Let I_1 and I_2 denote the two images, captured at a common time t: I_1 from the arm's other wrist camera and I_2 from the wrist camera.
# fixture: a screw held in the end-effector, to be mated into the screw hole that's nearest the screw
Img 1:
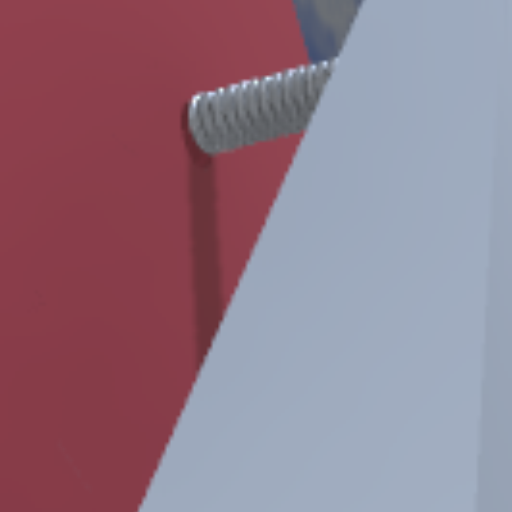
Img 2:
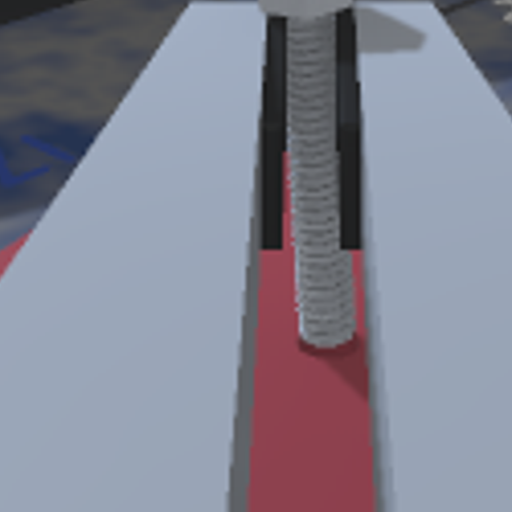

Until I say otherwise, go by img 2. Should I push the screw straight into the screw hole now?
No. Tilt the screw's tail end 3 degrees right and 5 degrees away from the camera, pivoting on its tip. Shift the screw 1.1 mm towards the camera. Then slide it straight in.
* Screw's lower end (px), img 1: (204, 124)
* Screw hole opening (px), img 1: (197, 135)
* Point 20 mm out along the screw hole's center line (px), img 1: (442, 71)
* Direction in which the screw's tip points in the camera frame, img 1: [-0.93, 0.26, 0.27]
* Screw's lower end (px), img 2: (327, 330)
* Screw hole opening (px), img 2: (328, 341)
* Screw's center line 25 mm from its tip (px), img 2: (309, 49)
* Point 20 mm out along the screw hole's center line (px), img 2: (328, 106)
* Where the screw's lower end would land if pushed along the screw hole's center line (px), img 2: (327, 335)
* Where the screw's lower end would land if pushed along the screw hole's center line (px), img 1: (199, 126)
